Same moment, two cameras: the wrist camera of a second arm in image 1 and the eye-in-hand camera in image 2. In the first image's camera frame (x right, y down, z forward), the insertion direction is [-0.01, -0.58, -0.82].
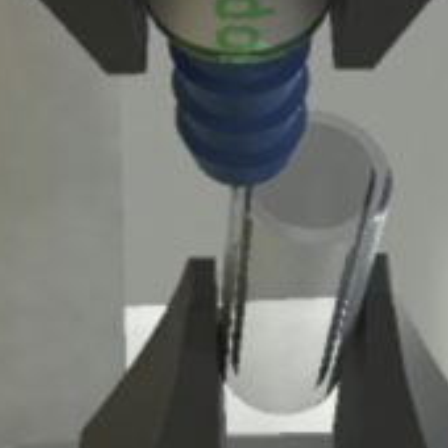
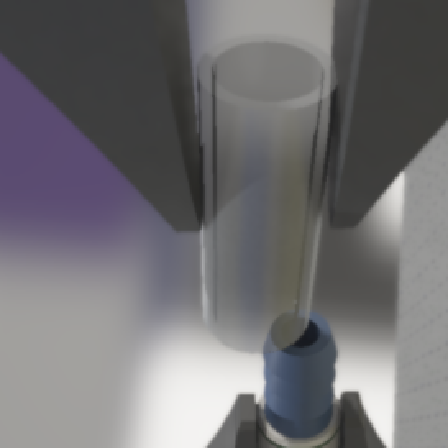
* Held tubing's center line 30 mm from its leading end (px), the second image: [265, 132]
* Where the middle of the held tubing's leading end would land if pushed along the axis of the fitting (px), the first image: [313, 144]
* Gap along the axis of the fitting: 4.5 mm
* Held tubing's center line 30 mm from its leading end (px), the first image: [285, 324]
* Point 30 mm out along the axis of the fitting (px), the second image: [304, 163]

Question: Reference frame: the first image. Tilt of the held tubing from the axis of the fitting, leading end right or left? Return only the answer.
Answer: Right

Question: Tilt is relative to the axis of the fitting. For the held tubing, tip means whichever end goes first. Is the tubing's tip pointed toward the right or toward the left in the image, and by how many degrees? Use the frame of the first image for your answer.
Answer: Toward the right, 3°
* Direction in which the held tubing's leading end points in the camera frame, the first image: [0.04, -0.58, -0.82]
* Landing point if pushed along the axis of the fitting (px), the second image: [257, 333]
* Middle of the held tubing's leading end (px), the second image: [256, 312]
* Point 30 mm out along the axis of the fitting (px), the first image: [245, 305]
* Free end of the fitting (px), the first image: [241, 145]
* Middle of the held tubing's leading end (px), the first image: [311, 173]
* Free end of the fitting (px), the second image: [300, 332]
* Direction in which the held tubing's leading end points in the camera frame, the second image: [-0.03, 0.70, 0.71]
